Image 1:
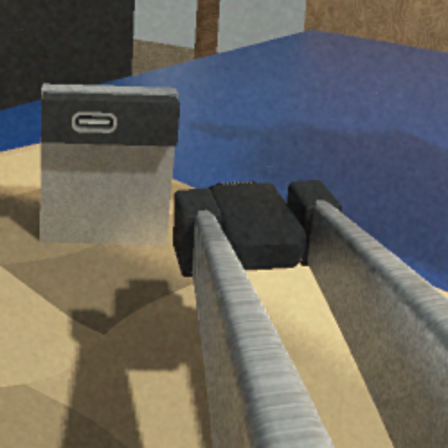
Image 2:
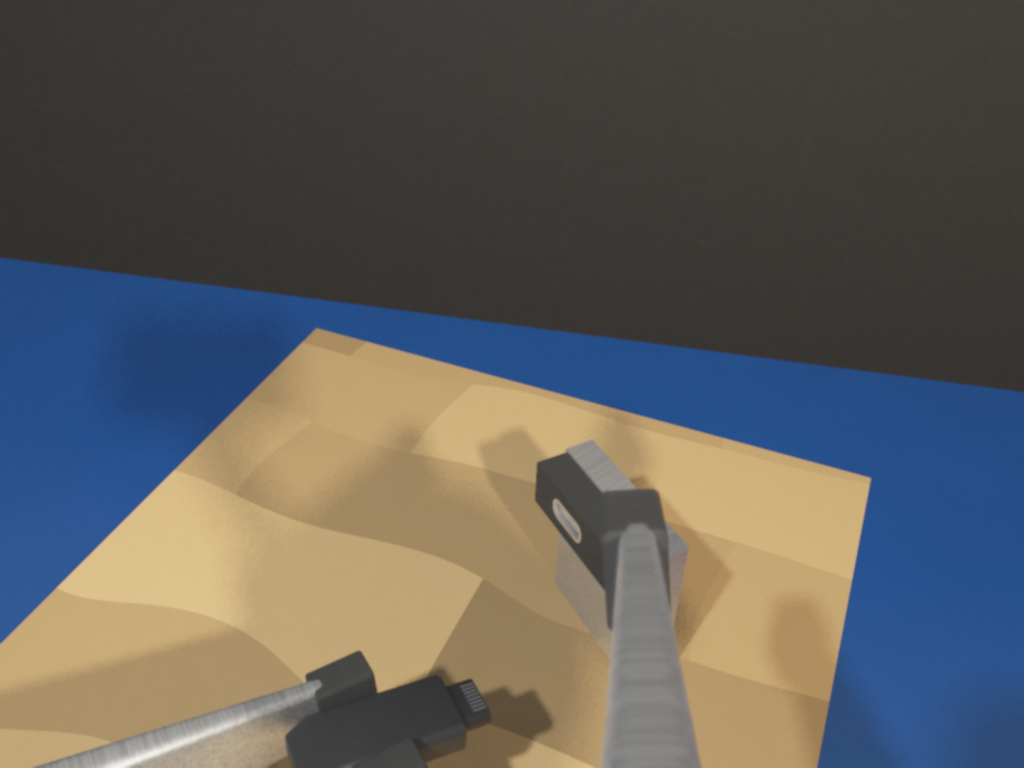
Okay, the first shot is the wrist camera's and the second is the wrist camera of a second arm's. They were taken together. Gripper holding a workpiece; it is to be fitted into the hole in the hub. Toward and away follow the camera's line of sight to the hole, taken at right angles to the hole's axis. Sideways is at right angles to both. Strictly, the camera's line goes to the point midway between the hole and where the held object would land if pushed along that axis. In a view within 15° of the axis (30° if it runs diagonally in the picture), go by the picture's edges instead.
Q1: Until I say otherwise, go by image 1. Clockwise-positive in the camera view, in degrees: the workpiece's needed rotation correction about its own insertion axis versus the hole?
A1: 5°
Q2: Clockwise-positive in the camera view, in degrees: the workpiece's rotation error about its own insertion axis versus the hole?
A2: -5°
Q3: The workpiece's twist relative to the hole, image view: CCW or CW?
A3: CCW
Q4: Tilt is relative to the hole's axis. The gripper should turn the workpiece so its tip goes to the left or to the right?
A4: So the tip goes to the left.
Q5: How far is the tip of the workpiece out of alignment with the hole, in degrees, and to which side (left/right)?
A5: 2 degrees, right
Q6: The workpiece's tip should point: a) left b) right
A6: a
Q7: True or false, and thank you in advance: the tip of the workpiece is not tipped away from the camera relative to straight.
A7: False
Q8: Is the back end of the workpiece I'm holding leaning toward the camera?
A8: Yes.
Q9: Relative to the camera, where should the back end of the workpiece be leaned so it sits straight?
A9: Away from the camera
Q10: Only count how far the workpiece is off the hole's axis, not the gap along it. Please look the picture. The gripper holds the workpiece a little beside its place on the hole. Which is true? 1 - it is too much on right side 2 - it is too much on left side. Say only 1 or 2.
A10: 1
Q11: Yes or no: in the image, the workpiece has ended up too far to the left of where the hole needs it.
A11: No
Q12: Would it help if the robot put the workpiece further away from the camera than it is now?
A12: No
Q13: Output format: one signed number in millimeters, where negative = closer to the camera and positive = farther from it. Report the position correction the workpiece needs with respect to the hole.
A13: -18.8
